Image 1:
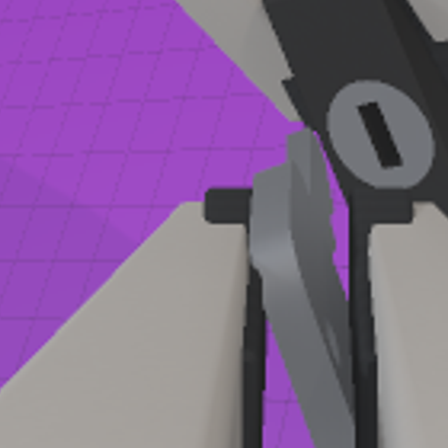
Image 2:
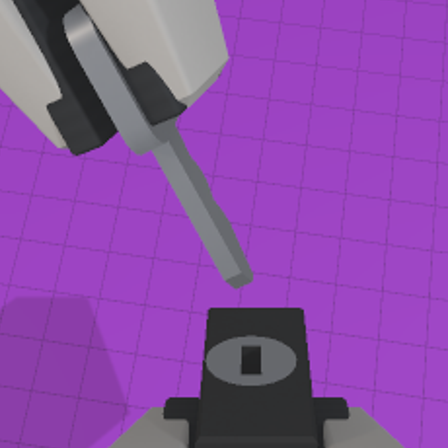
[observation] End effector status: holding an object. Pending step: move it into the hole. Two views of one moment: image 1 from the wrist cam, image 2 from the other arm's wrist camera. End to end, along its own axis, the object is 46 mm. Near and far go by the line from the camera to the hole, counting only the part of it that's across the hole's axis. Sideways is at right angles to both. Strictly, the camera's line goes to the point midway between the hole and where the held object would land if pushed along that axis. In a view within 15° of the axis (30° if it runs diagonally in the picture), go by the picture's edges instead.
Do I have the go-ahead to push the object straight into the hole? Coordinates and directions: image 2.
Not yet. Tilt the object's back end 28 deg right, pivoting on its tip. Roll it 3 deg counterclockwise, as seen from its back end. Move the object 0.9 mm right and 6.0 mm away from the camera. Then push it straight in.

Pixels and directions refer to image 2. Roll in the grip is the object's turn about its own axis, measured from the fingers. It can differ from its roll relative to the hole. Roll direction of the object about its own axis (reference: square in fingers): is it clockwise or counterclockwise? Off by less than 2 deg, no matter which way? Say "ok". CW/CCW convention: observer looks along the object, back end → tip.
counterclockwise
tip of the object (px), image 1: (310, 154)
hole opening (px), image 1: (380, 135)
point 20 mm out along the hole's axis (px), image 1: (307, 227)
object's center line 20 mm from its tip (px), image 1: (311, 234)
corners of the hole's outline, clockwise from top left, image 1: (356, 105), (377, 101), (404, 164), (382, 169)
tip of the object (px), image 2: (244, 281)
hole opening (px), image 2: (251, 360)
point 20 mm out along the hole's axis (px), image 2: (251, 236)
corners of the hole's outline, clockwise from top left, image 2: (241, 345), (261, 345), (261, 374), (240, 374)
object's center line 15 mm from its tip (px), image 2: (195, 192)
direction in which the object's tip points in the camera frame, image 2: [0.46, 0.88, 0.13]
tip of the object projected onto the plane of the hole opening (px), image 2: (244, 382)
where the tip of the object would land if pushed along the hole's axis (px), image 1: (366, 87)
